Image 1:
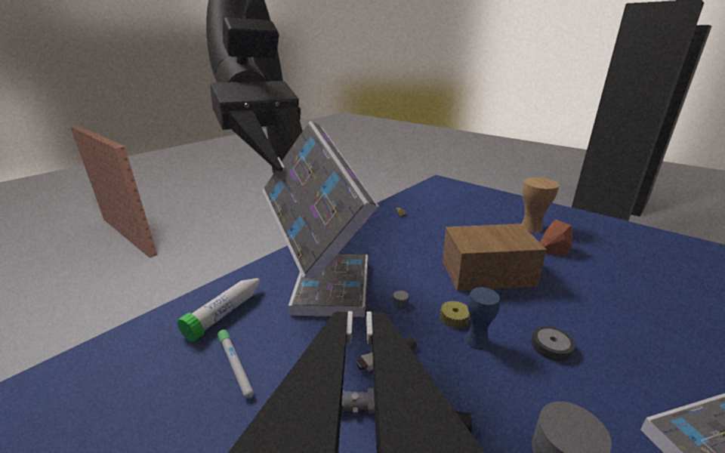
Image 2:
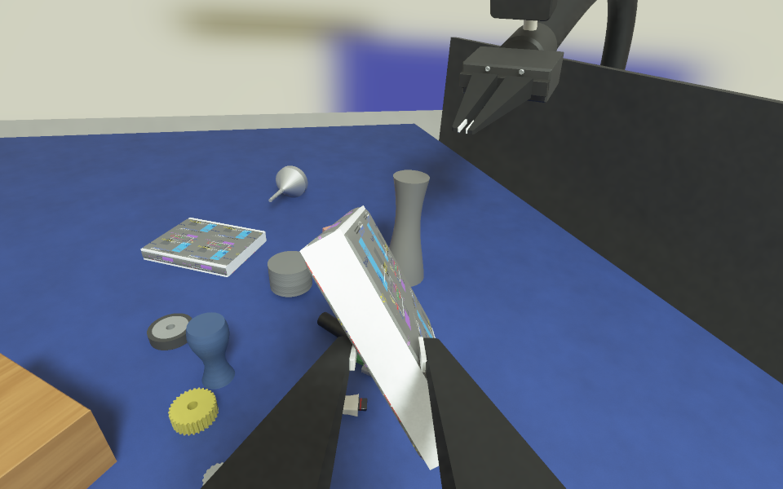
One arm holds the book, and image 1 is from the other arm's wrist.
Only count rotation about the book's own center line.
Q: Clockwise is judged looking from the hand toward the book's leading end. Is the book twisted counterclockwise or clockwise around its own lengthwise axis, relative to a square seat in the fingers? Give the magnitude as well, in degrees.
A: Counterclockwise, 30 degrees
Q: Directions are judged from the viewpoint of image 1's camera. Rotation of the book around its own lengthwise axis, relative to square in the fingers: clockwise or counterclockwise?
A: Clockwise
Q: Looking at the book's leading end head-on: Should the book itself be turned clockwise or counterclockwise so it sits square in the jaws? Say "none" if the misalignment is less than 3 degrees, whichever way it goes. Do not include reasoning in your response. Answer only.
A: Counterclockwise
